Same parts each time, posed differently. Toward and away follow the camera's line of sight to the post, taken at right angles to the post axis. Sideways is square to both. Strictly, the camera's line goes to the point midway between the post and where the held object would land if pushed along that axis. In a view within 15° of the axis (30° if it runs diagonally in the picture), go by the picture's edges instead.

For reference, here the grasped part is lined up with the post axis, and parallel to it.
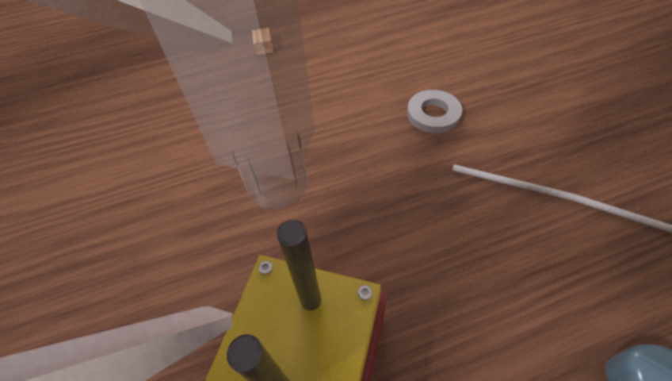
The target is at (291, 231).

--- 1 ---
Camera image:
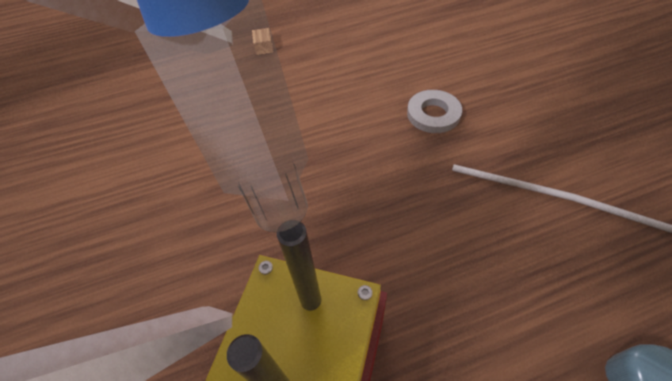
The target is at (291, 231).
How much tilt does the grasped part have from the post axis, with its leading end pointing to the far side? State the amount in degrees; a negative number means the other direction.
-9
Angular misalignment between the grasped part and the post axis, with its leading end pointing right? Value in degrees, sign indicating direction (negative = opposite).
+4
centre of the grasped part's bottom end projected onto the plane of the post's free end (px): (286, 228)

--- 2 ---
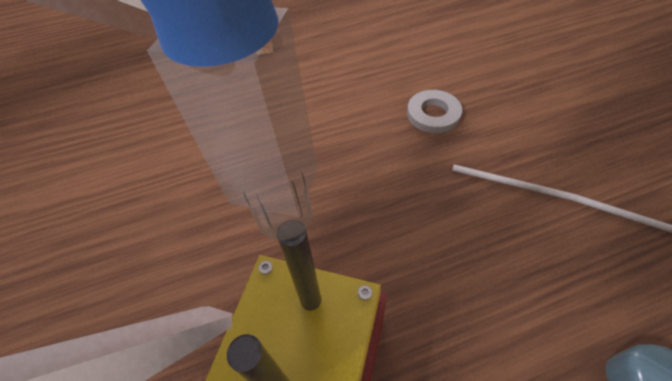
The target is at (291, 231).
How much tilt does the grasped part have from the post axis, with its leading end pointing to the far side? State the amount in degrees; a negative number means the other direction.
-1
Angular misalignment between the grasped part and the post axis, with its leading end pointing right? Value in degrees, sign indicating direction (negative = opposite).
+2
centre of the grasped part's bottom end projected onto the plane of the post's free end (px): (290, 236)

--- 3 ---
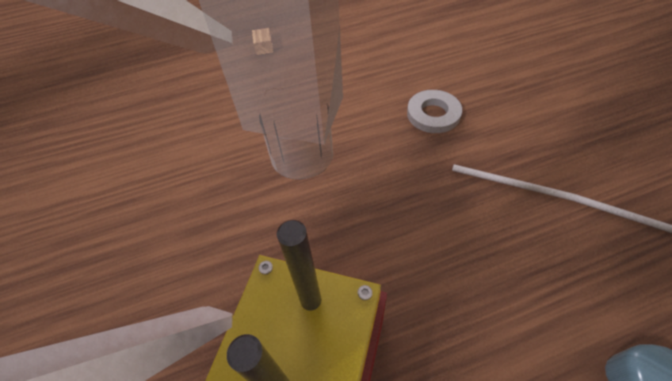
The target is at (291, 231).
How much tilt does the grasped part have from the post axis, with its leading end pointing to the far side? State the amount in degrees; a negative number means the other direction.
0
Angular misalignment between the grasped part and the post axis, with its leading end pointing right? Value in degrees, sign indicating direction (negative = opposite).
0
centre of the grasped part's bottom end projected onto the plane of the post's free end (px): (313, 217)

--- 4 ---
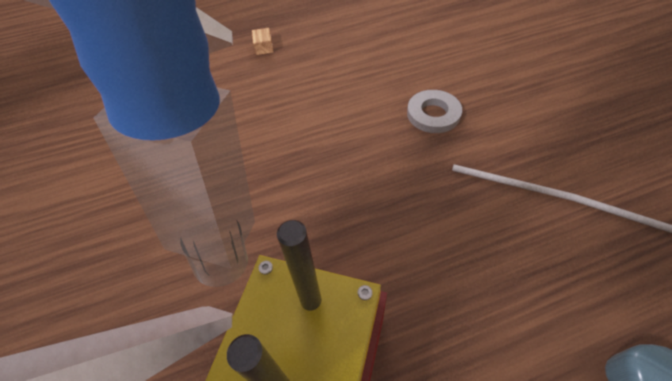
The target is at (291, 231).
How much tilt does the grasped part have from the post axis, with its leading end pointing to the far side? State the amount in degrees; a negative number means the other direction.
-1
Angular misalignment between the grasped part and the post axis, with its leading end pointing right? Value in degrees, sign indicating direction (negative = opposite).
-7
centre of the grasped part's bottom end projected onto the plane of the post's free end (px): (221, 264)

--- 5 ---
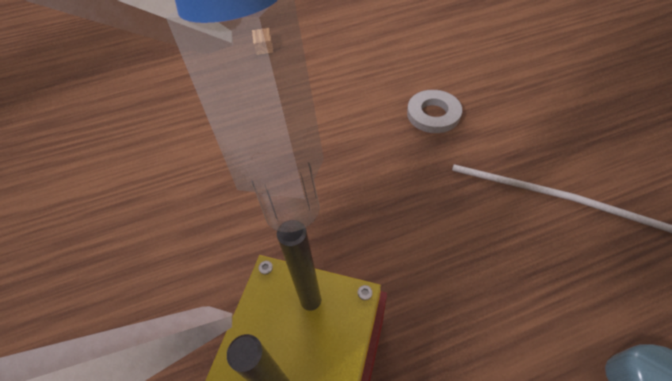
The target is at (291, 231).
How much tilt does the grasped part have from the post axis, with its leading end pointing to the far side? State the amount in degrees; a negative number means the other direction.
-11
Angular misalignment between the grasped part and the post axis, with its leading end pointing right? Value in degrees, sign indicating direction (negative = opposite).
+1
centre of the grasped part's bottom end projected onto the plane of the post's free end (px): (297, 231)

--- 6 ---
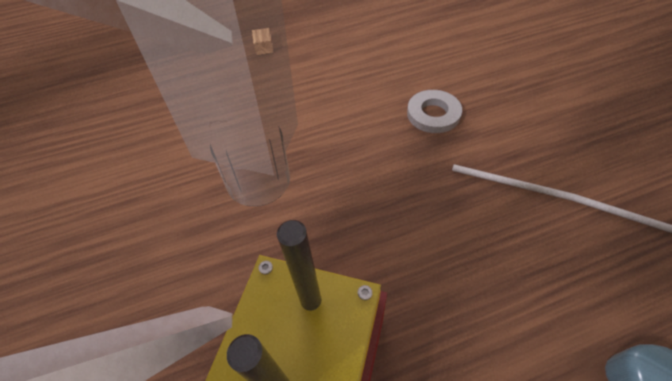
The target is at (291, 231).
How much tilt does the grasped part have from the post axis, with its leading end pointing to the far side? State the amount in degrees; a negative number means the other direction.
+1
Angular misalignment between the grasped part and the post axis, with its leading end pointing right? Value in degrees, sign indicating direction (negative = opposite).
-2
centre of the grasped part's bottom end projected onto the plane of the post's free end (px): (278, 236)

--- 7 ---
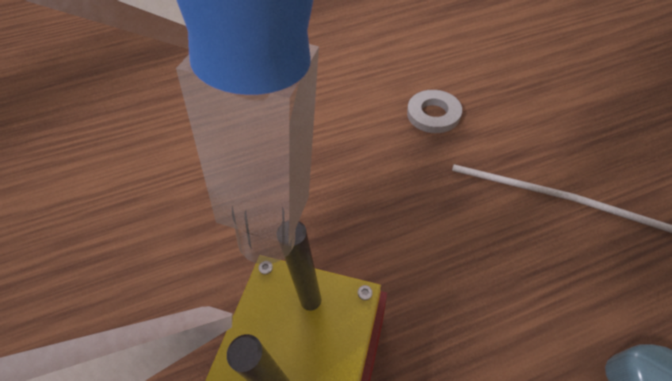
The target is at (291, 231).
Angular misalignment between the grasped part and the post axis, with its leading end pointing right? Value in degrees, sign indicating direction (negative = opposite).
-9
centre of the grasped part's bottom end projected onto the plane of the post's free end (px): (272, 254)
